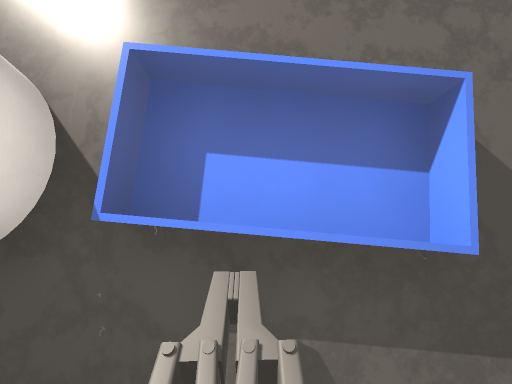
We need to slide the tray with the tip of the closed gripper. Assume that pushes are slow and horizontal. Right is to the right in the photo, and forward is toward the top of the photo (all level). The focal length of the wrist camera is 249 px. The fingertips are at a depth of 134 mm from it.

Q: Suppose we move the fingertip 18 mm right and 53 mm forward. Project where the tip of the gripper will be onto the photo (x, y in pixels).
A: [268, 186]

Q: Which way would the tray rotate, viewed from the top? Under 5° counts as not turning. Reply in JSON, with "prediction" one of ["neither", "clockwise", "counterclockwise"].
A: {"prediction": "neither"}
